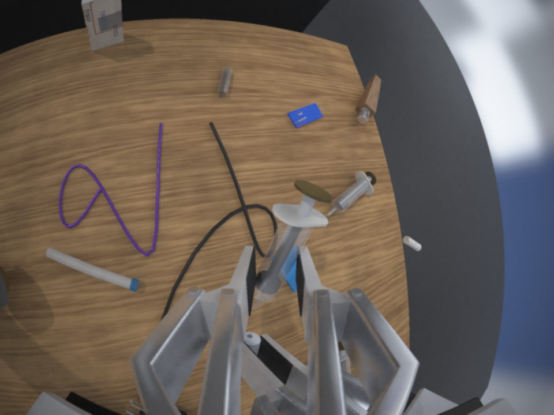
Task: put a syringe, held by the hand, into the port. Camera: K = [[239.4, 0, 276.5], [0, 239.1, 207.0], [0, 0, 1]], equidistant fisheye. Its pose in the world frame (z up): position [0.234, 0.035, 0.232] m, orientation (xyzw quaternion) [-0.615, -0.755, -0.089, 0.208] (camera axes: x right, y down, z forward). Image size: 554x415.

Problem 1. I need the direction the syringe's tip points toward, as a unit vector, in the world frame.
[0.79, 0.02, -0.61]
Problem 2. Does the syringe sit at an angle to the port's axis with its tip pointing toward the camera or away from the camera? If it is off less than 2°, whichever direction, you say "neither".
Away
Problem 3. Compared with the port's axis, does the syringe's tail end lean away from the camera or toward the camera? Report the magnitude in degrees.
Toward, 17°
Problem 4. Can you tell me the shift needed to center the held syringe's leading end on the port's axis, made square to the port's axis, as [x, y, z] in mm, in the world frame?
[0.3, 0.4, 1.1]
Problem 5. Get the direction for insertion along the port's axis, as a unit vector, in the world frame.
[0.95, 0.07, -0.31]
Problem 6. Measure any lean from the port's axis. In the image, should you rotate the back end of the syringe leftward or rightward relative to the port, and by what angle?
Leftward, 10°
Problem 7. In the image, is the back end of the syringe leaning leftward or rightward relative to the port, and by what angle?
Rightward, 10°
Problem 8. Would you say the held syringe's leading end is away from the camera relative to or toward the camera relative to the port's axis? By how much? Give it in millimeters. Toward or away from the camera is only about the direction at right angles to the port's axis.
Away, 0.9 mm
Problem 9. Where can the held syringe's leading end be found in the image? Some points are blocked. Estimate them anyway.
(254, 307)
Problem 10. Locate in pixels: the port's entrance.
(249, 336)
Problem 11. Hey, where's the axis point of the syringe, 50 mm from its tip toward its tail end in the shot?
(281, 255)
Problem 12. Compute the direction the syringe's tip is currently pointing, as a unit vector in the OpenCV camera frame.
[-0.37, 0.84, 0.39]
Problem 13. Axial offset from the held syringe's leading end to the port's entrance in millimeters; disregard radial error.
26.2 mm
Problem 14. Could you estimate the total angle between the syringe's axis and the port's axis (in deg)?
19°
